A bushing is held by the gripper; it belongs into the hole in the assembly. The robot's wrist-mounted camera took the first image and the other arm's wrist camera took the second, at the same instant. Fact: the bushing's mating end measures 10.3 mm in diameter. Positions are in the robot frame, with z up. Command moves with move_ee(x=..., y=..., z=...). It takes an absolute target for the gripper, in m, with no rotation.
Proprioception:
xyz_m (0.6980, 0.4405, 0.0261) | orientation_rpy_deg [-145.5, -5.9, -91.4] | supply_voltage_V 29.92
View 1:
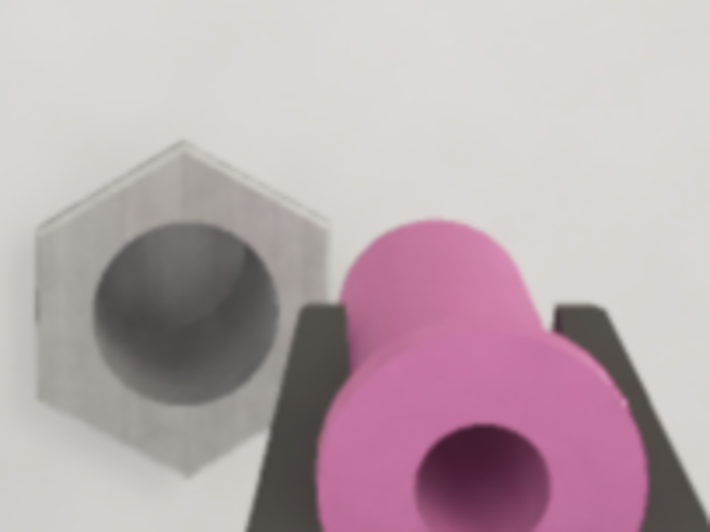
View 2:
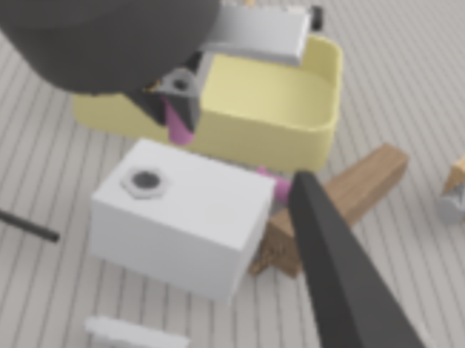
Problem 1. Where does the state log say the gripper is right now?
(0.6980, 0.4405, 0.0261)
